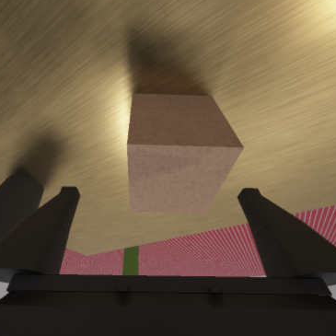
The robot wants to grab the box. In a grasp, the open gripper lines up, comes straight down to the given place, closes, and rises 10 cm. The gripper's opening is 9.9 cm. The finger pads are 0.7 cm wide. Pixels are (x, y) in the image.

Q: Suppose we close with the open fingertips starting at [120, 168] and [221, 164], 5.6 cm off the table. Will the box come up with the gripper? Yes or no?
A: Yes
